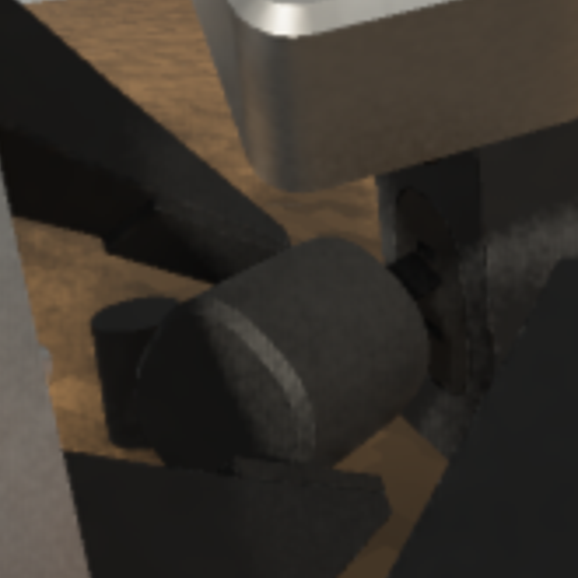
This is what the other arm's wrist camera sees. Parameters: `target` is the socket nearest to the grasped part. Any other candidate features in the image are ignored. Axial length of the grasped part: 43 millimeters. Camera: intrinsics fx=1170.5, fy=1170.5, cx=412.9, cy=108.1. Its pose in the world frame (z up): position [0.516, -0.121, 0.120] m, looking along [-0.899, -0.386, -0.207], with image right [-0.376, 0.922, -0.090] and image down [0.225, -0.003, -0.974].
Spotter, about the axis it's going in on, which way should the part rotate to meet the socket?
Counterclockwise
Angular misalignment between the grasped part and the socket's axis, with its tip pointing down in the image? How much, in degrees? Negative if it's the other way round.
-11
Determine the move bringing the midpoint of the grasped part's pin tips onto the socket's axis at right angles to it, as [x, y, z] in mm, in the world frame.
[0.0, 0.0, -0.3]
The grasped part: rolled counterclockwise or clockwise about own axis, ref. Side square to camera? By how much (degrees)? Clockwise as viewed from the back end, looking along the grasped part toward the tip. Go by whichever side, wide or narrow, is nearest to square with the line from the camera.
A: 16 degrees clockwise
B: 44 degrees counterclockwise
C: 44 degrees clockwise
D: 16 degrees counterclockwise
D
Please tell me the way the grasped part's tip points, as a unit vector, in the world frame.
[-0.98, 0.18, -0.01]
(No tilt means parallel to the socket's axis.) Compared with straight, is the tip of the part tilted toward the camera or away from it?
The tip is tilted 32° away from the camera.
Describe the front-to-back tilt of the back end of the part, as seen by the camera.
Leaning toward the camera
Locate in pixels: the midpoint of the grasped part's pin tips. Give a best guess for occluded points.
[406, 294]
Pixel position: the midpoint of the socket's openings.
[429, 290]
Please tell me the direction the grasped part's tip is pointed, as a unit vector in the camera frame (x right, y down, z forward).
[0.54, -0.21, 0.82]
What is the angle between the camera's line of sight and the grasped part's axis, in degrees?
40 degrees
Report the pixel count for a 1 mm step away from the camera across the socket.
2.4
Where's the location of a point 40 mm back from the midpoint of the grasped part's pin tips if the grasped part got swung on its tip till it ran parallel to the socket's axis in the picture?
[140, 360]
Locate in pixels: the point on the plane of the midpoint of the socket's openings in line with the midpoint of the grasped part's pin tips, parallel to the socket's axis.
[429, 289]
